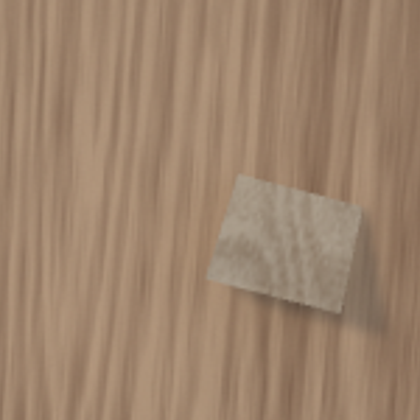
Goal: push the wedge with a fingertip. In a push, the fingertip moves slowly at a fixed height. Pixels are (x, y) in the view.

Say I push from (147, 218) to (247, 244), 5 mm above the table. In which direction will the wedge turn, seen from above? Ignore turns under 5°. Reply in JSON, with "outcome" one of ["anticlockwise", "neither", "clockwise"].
{"outcome": "neither"}
